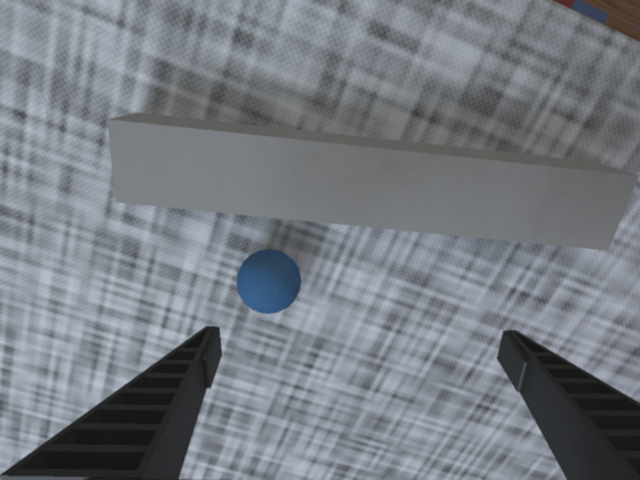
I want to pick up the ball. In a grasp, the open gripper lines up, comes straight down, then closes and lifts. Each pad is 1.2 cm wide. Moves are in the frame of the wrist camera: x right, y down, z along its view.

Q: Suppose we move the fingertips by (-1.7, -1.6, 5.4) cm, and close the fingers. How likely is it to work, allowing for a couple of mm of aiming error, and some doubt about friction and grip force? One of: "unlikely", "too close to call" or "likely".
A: too close to call
